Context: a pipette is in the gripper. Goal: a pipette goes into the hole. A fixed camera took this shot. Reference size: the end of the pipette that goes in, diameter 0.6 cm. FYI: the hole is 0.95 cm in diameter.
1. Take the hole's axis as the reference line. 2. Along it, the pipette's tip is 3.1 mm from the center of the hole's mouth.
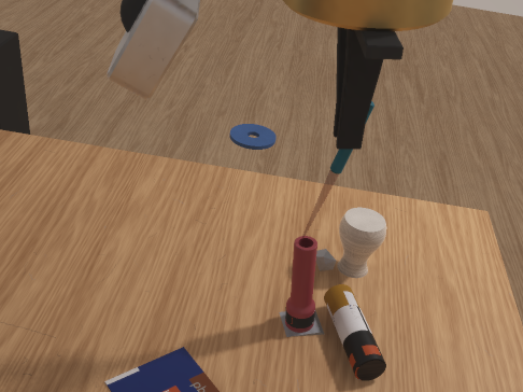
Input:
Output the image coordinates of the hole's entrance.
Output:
(305, 242)
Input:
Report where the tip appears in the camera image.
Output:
(302, 237)
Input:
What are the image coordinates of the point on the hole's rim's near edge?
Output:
(305, 247)
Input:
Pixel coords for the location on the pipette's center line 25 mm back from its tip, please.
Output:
(319, 204)
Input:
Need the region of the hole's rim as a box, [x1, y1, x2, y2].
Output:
[298, 238, 313, 247]
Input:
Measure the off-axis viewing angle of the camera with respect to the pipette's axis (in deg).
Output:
63.9
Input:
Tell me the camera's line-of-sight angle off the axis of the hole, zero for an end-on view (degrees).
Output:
51.4
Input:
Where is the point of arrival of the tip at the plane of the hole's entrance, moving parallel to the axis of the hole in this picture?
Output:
(302, 241)
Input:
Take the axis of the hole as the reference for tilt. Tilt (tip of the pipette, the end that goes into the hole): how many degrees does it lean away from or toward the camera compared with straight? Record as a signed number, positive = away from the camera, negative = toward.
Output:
-10.5°
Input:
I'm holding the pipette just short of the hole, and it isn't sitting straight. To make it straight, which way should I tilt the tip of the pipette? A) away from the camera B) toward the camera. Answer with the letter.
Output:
A
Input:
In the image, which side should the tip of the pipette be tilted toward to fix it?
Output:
Right
